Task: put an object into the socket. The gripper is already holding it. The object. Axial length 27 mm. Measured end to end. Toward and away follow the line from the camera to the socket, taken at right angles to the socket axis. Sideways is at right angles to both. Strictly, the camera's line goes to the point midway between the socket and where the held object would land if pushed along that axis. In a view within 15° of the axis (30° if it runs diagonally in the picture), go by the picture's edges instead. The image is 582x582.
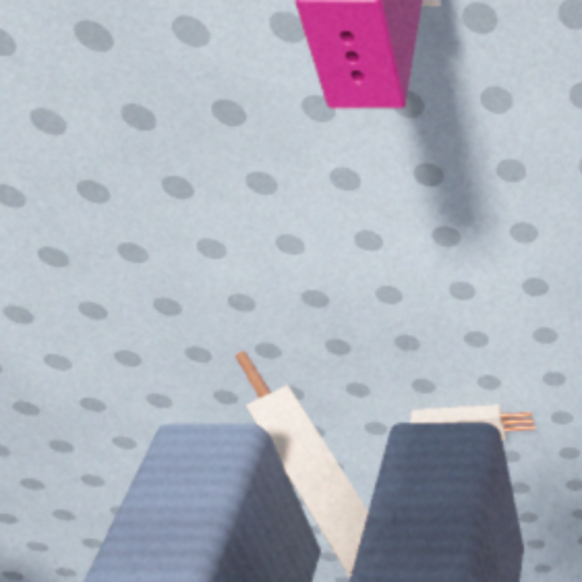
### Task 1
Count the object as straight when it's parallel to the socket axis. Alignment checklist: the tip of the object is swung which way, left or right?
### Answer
left
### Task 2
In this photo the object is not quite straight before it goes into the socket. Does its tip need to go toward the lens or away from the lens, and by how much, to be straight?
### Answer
Toward the lens, 16°
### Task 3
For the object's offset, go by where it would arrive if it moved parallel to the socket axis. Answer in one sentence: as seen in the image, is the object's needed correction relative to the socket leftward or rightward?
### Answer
Its needed correction is rightward.
